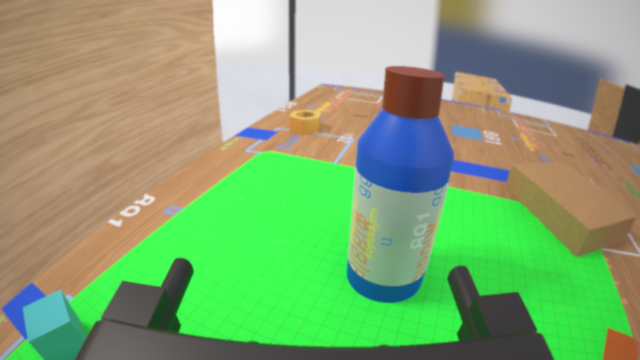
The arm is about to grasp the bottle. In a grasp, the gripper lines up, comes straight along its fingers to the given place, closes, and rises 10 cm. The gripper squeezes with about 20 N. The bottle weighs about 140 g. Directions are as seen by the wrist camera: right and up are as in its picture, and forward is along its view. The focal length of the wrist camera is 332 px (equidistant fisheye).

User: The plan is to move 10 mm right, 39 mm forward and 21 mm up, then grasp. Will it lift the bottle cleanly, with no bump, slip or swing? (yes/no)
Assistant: no

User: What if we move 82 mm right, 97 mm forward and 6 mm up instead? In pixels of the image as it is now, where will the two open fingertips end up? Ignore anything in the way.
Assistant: (360, 223) and (497, 223)

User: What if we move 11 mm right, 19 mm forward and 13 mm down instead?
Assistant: (231, 284) and (452, 287)

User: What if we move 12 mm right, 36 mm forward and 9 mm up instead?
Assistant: (239, 234) and (443, 238)
